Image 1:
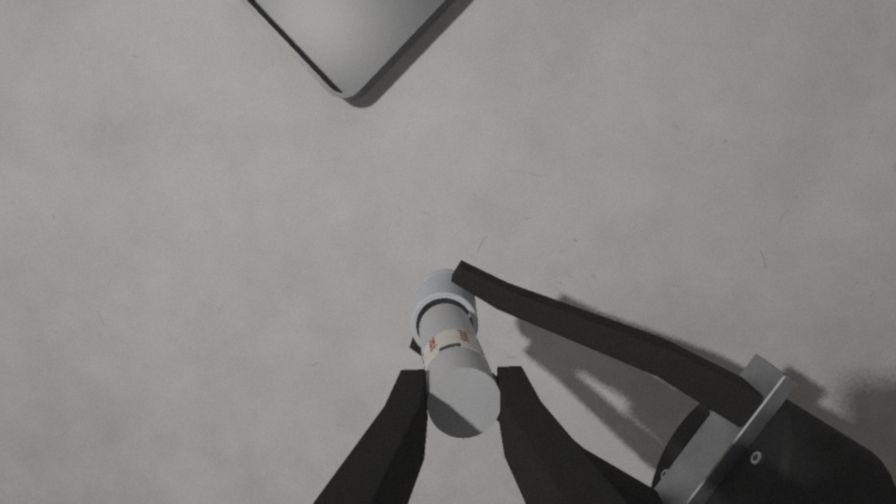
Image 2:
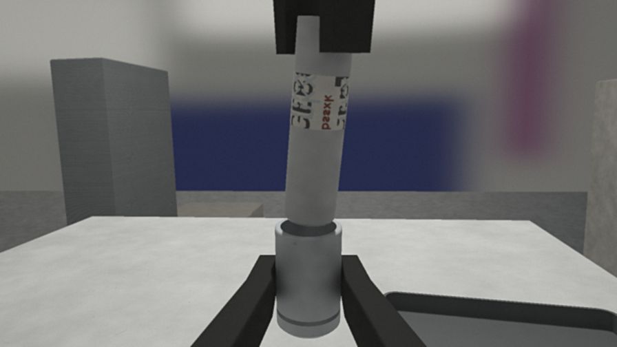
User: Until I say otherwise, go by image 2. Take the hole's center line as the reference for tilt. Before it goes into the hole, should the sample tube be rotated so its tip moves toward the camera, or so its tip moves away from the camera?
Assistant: It should be rotated so its tip moves toward the camera.

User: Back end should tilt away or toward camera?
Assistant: away

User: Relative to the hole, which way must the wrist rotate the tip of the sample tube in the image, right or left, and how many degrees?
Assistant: Right, 4.7 degrees
